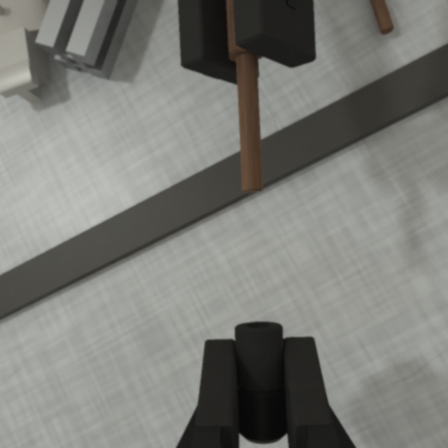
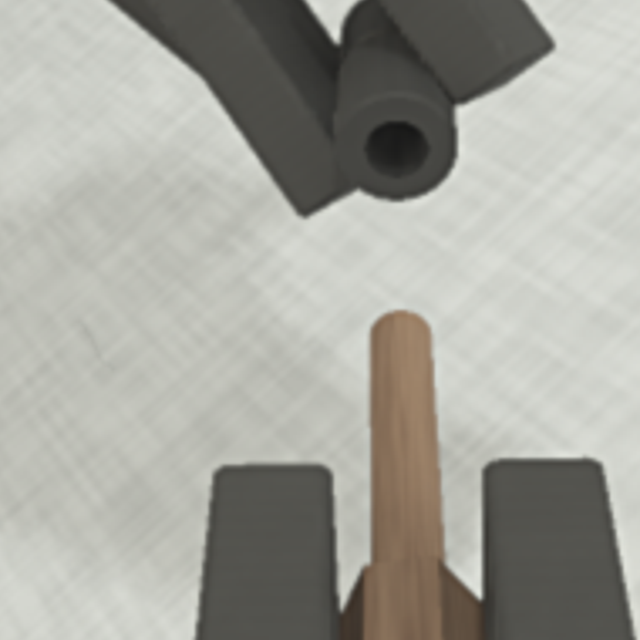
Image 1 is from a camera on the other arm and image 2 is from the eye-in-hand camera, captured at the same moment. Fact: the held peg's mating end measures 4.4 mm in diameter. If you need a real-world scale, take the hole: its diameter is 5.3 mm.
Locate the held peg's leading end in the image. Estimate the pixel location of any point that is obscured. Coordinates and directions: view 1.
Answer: (252, 191)
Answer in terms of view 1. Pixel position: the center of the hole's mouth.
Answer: (258, 325)
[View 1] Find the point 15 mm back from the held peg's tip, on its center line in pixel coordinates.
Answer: (249, 120)
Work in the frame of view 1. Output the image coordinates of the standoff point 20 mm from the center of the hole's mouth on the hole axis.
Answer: (254, 231)
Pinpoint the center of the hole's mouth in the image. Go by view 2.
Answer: (396, 149)
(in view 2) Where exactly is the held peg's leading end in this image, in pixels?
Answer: (400, 334)
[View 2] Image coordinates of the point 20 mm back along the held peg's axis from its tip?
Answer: (406, 512)
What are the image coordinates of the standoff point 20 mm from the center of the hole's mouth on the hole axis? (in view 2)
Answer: (399, 272)
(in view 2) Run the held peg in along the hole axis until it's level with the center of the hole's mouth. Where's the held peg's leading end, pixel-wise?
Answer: (396, 149)
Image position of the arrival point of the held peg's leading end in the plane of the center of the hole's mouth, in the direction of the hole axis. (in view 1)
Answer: (258, 325)
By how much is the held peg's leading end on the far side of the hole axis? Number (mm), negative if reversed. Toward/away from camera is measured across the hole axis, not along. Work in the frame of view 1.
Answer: 0
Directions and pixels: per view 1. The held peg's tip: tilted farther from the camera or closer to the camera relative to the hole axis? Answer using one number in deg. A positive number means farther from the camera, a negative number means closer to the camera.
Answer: 0
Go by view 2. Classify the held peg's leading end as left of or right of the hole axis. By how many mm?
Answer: 0 mm
